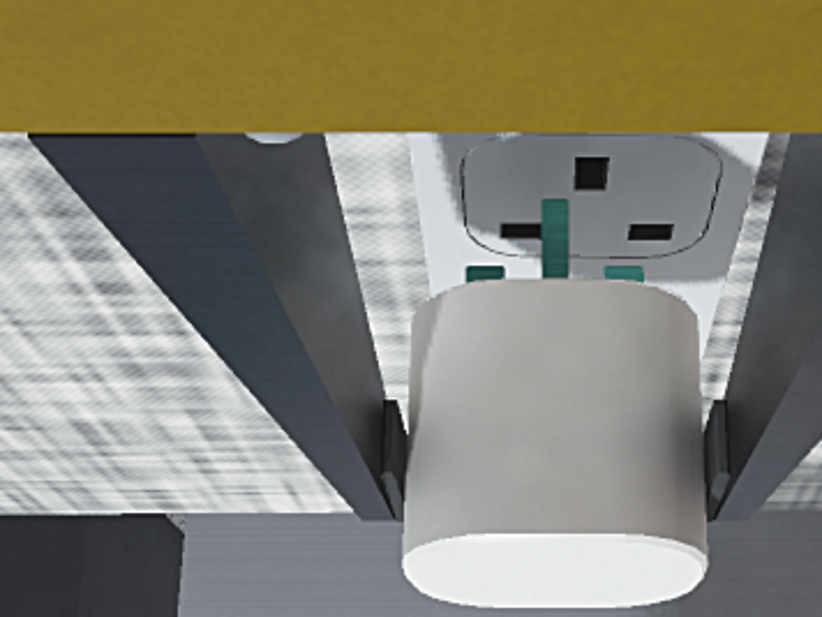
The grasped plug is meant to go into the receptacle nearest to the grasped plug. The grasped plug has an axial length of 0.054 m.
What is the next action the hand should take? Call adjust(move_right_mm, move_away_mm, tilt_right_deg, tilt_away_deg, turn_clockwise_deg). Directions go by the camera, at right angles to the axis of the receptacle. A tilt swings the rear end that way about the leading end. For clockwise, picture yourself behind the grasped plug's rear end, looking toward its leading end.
adjust(5.5, 10.6, 0, 0, 1)

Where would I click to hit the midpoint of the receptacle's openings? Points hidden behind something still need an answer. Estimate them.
(588, 200)

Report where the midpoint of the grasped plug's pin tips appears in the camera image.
(554, 239)

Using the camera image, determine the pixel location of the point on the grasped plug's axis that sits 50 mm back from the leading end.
(555, 550)

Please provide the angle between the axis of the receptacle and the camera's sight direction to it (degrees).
57°

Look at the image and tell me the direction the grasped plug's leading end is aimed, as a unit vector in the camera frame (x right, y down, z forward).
[0.00, -0.96, 0.29]

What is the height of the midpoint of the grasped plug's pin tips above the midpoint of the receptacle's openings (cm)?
1.34 cm

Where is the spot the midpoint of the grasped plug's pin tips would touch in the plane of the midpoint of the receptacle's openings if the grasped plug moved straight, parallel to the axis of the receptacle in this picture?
(554, 163)

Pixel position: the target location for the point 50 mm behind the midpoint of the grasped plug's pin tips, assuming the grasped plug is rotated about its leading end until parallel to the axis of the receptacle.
(555, 550)
